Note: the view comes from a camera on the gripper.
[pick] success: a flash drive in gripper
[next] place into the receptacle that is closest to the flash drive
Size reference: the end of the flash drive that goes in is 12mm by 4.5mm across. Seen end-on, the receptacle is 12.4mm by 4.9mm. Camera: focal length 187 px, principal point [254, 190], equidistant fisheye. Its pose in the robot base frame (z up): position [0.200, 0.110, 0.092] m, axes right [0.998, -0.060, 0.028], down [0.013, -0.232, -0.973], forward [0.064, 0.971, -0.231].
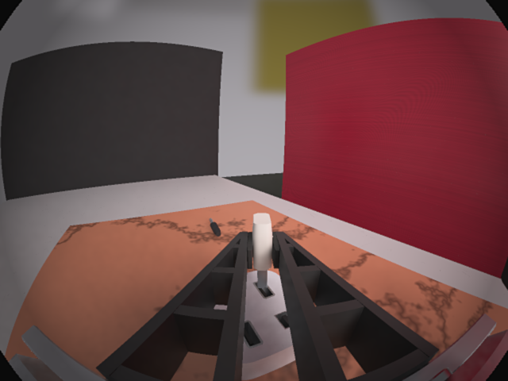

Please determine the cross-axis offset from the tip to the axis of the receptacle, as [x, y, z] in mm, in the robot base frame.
[1.4, 1.8, 0.0]

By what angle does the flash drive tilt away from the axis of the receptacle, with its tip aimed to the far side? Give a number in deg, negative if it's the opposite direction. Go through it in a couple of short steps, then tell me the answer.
If it were straight, the flash drive would be seen about 49° from end-on
It's seen about 52° from end-on
Its top leans 52 - 49 = 3° to the far side, so its tip points to the near side
Answer: -3

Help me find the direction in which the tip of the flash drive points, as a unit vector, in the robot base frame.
[0.04, -0.05, -1.00]

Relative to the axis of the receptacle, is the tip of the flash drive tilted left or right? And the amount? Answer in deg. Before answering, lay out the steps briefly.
Tip at [262, 280]
30 mm back along its center line: [261, 225]
If it were straight, that would be at [265, 226]
The difference has a component of 3.6 px left
At about 2.35 px/mm, that's 3.6 / 2.35 = 1.5 mm
Its top leans asin(1.5 / 30) = 3° that way, so its tip points right
Answer: 3° right

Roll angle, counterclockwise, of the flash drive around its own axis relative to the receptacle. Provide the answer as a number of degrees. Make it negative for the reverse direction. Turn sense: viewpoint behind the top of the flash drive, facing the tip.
-25

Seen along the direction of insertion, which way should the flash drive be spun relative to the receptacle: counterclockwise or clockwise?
It should be spun counterclockwise.
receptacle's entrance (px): [263, 288]
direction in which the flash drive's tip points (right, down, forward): [0.02, 0.98, 0.18]
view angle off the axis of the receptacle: 47°
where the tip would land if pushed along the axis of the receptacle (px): [261, 291]
